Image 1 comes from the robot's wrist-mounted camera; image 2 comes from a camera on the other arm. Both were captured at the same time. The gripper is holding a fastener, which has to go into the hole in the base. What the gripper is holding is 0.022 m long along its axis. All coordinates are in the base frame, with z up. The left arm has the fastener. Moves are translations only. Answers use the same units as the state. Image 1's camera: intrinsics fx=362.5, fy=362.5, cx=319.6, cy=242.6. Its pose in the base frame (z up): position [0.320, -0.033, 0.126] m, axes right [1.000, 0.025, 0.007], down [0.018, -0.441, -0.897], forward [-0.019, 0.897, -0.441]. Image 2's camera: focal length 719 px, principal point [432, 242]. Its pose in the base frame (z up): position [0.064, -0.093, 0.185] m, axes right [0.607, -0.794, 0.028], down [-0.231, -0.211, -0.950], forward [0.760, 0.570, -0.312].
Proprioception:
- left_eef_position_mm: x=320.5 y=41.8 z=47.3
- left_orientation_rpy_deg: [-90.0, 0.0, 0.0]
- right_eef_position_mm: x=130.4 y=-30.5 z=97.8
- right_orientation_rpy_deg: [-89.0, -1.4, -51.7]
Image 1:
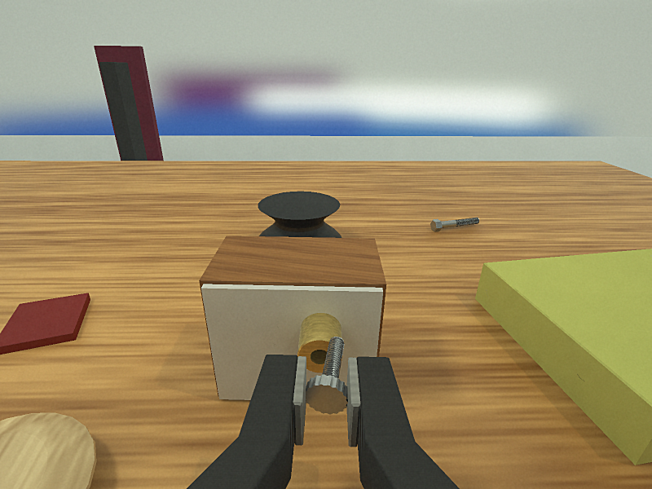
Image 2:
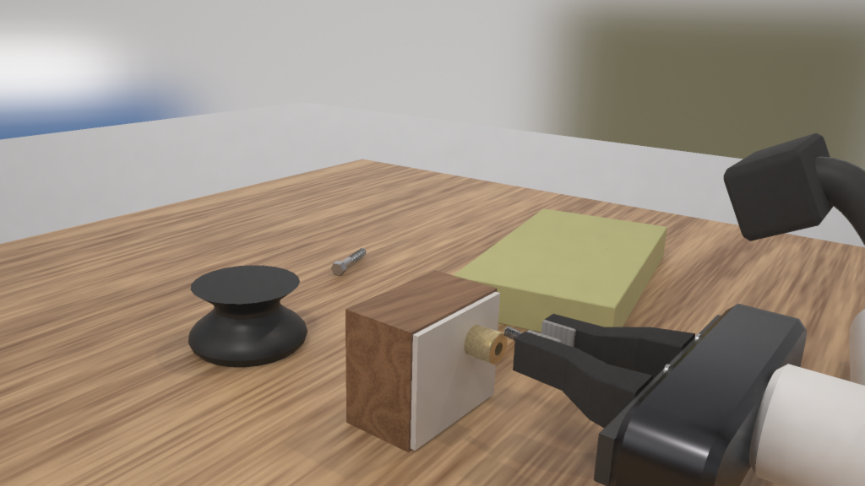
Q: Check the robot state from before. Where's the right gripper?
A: x=130.4 y=-30.5 z=97.8
